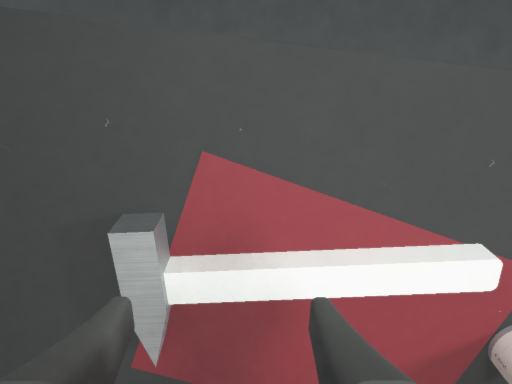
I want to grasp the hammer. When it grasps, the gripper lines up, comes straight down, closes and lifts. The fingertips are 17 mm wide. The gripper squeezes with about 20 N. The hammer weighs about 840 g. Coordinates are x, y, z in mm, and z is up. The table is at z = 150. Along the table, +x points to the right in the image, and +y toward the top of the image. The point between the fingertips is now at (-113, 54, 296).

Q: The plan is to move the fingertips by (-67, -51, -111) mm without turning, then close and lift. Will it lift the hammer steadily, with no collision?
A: No

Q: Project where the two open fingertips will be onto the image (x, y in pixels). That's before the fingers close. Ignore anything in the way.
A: (93, 266) and (186, 266)

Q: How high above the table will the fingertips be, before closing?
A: 35 mm

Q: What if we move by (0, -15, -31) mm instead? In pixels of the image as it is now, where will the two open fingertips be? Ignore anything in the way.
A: (157, 295) and (297, 295)

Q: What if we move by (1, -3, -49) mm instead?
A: (165, 252) and (296, 253)
